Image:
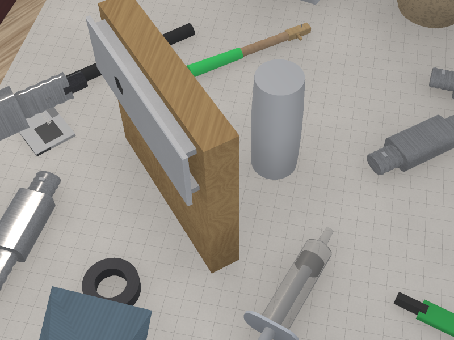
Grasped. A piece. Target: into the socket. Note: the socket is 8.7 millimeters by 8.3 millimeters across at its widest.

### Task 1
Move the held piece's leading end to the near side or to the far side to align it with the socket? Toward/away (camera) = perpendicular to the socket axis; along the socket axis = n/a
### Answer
Near side

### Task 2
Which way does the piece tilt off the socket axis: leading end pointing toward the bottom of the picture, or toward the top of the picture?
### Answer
Up

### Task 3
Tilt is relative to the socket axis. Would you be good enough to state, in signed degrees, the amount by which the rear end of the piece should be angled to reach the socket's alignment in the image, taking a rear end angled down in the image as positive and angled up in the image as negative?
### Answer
-2.2°

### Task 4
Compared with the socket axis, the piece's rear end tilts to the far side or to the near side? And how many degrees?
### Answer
2.2 degrees to the far side

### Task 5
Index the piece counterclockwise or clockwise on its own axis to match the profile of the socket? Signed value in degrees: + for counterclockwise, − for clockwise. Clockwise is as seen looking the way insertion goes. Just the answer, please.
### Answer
-4.3
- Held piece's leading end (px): [84, 78]
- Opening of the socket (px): [118, 85]
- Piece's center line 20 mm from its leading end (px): [41, 96]
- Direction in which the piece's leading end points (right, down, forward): [0.86, -0.44, 0.24]
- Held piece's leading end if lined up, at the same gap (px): [93, 95]
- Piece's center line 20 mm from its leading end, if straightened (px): [41, 95]
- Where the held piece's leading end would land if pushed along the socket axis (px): [109, 68]
